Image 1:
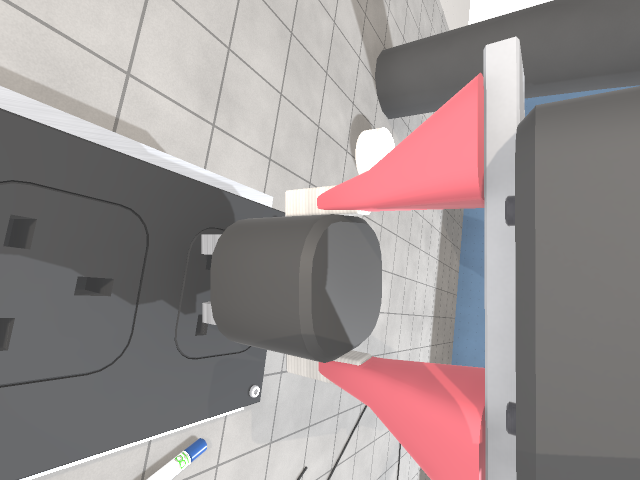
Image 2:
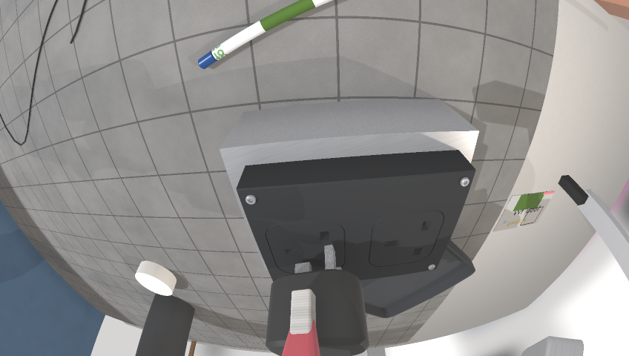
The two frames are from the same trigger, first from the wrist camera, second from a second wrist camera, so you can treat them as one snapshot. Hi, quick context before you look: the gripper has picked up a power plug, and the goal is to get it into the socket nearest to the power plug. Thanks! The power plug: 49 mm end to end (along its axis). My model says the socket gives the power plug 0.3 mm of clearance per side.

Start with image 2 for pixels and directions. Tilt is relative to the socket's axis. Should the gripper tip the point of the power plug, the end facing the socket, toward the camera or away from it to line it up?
Away from it

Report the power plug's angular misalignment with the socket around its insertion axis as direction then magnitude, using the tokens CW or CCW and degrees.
CCW 10.1

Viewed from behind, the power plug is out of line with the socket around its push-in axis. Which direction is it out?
Counterclockwise

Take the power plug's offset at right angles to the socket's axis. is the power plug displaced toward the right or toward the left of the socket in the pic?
toward the right

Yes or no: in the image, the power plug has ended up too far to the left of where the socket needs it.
No

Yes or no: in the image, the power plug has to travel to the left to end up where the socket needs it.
Yes

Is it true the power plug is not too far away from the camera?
No

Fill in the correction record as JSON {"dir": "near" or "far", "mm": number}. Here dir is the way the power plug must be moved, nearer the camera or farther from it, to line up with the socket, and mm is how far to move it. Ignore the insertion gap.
{"dir": "near", "mm": 6.1}

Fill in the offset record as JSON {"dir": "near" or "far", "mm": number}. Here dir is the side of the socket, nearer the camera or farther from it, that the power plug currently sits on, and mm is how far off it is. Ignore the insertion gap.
{"dir": "far", "mm": 6.1}
